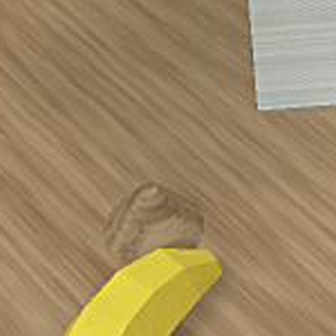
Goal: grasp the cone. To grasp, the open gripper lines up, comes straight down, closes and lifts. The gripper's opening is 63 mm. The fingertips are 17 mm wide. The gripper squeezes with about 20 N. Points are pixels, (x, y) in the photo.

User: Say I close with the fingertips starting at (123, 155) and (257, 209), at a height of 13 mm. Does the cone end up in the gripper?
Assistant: No
